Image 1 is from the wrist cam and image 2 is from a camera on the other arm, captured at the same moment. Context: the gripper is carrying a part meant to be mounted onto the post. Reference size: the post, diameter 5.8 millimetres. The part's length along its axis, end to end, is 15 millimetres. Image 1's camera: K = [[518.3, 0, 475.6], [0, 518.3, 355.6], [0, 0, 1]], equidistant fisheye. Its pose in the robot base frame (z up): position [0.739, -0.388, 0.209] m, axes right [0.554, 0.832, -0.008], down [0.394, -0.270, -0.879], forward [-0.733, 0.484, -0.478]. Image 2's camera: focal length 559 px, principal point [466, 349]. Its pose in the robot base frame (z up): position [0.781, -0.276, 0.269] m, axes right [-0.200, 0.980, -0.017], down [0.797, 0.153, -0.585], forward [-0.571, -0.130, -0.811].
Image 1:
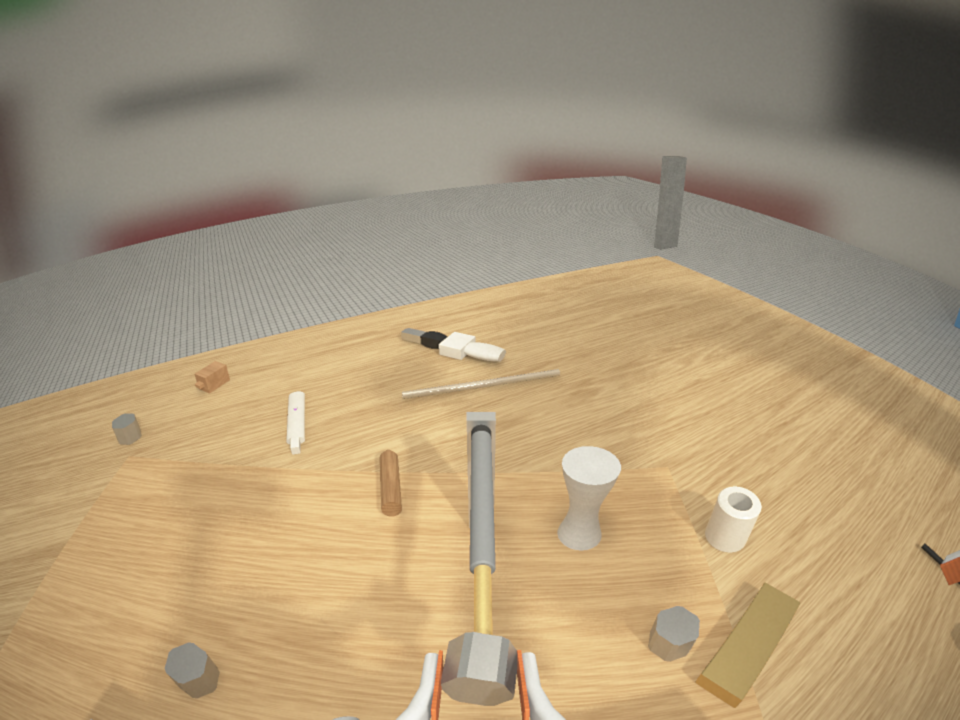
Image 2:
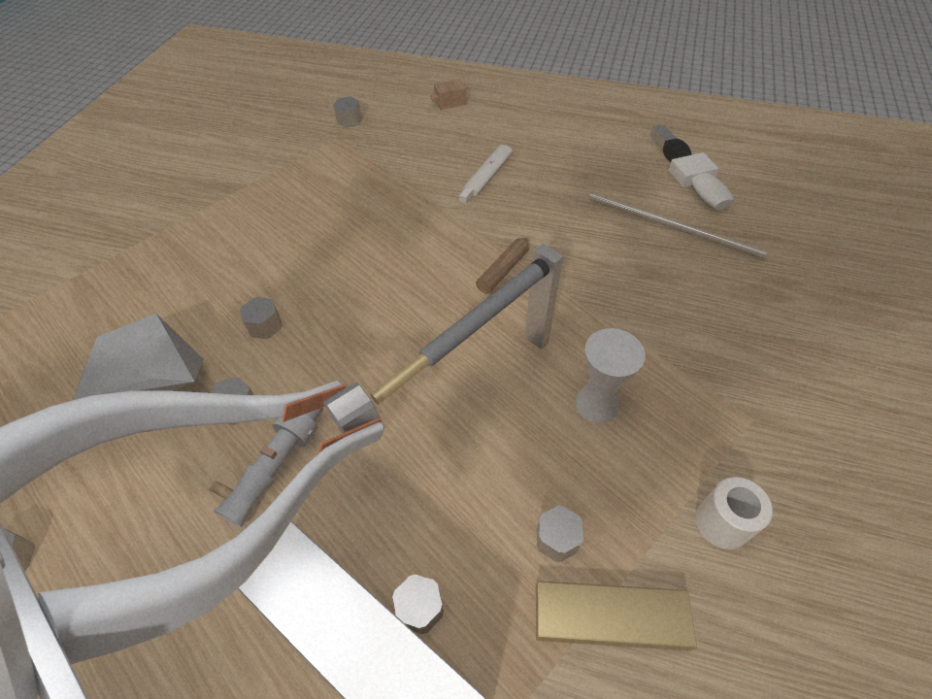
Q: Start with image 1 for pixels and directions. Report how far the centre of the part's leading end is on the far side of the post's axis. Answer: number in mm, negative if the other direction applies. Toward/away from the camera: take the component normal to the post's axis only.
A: -1.5
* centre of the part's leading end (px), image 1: [483, 648]
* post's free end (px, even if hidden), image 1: [483, 642]
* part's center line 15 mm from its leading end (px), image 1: [476, 691]
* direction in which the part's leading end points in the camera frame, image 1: [0.13, -0.49, 0.86]
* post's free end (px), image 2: [374, 399]
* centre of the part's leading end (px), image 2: [368, 402]
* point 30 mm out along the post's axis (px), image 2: [316, 445]
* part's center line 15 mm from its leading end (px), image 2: [336, 421]
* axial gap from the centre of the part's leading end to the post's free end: 3.1 mm
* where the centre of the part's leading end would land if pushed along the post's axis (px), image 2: [373, 397]
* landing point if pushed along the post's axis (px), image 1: [483, 639]

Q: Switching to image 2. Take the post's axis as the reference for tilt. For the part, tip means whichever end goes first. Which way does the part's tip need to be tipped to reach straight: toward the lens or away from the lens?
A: Away from the lens, by 5°.

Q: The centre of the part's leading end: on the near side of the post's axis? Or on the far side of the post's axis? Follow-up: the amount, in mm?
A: near side, 1.3 mm
